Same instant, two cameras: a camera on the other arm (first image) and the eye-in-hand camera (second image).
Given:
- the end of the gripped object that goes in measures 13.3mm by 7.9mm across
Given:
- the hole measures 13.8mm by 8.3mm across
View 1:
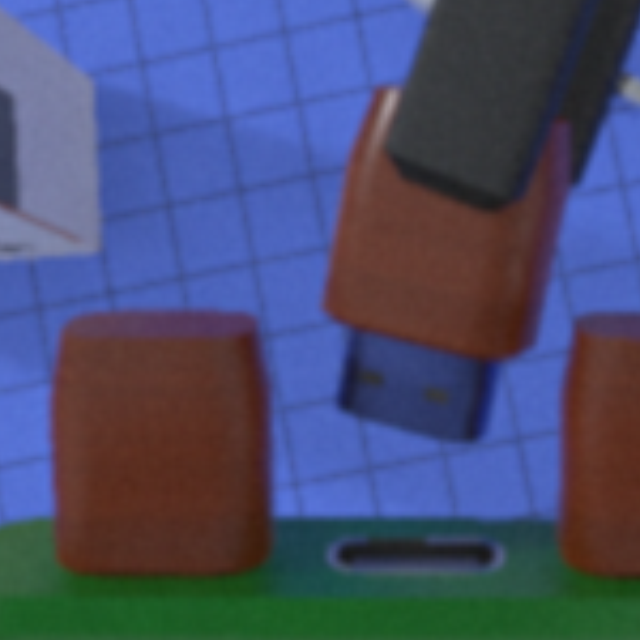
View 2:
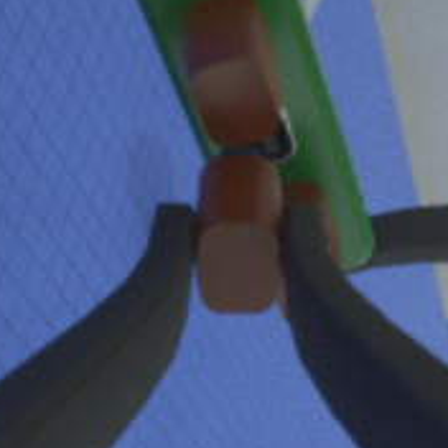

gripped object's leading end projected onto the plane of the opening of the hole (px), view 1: (410, 533)
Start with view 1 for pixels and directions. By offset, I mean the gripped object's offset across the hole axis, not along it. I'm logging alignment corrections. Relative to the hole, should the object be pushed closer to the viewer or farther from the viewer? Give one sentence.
It should be pushed closer to the viewer.
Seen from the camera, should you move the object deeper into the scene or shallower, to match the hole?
Shallower
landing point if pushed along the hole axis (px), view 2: (236, 143)
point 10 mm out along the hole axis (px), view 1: (415, 441)
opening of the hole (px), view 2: (265, 132)
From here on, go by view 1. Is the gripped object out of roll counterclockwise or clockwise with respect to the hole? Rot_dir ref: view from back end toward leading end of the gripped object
clockwise
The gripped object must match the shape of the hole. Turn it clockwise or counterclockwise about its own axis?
counterclockwise
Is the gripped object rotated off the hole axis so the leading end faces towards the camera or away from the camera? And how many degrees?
0°
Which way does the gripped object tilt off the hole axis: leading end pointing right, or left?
left
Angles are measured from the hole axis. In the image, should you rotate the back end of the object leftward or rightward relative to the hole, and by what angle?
Leftward, 11°
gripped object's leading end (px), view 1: (410, 420)
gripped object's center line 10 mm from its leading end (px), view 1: (432, 310)
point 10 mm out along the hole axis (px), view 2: (269, 167)
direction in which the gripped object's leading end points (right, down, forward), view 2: [0.01, -0.37, 0.93]
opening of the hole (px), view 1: (415, 554)
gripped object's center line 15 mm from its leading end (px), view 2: (238, 224)
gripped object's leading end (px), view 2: (239, 179)
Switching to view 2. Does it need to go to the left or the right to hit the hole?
right
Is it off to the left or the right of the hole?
left
